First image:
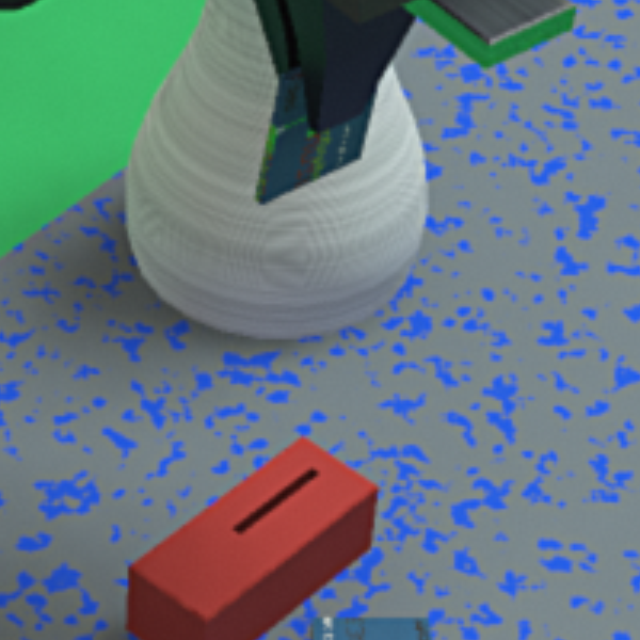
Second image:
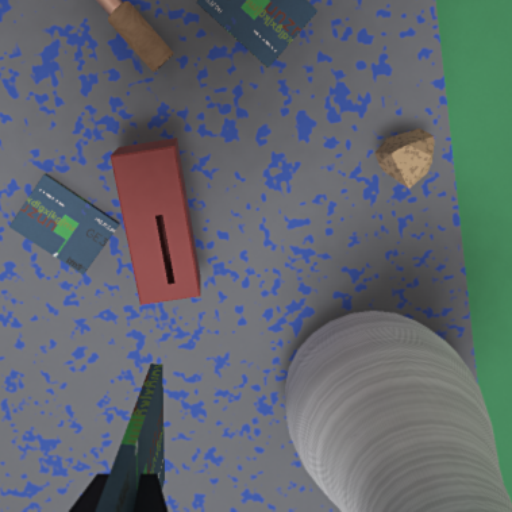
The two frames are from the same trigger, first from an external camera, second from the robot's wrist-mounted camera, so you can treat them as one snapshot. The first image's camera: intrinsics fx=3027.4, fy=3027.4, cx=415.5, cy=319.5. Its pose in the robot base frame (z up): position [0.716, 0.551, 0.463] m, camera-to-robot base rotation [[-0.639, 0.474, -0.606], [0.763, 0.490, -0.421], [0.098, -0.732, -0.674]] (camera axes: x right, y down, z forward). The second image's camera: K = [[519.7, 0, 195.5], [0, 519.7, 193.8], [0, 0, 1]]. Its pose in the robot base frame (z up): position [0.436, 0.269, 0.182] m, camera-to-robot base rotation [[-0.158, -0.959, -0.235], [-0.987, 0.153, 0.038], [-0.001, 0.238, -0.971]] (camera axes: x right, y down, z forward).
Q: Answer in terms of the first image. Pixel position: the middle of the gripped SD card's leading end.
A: (307, 179)
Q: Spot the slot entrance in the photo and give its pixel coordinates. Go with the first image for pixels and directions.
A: (276, 500)
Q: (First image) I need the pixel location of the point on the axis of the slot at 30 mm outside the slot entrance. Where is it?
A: (286, 395)
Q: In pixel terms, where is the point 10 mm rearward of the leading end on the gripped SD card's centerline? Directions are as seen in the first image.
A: (316, 141)
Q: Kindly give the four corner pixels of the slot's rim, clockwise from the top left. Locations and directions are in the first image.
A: (231, 528), (311, 467), (320, 473), (240, 535)
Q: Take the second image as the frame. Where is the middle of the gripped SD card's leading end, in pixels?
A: (158, 422)
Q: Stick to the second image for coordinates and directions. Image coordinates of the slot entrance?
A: (165, 250)
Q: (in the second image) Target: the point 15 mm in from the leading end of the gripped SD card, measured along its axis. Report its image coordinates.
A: (138, 488)
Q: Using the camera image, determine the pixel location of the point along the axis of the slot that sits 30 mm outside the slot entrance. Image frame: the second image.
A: (159, 287)
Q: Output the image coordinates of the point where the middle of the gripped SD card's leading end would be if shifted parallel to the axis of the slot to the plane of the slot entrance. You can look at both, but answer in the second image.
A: (175, 259)
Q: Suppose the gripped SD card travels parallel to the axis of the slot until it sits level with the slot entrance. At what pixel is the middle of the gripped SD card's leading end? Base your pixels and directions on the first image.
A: (278, 484)
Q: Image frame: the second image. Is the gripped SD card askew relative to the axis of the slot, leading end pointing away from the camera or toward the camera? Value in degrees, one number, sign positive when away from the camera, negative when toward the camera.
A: -2
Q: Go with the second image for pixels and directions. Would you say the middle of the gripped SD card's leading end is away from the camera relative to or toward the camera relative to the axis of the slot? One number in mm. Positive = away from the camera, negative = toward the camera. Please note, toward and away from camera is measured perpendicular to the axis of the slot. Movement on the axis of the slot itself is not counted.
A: 2.8
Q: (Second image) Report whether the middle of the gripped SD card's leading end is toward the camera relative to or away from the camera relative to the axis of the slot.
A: Away
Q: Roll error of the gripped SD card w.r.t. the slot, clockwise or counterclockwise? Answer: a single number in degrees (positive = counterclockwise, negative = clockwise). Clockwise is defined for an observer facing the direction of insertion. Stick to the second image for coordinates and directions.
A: -9
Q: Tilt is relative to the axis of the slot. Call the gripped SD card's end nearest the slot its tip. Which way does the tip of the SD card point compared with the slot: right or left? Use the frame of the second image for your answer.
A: Right
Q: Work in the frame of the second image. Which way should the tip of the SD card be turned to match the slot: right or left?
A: Left
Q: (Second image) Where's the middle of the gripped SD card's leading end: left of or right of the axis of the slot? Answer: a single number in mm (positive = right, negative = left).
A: 3.8
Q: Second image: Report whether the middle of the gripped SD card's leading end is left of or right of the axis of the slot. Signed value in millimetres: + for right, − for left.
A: 3.8
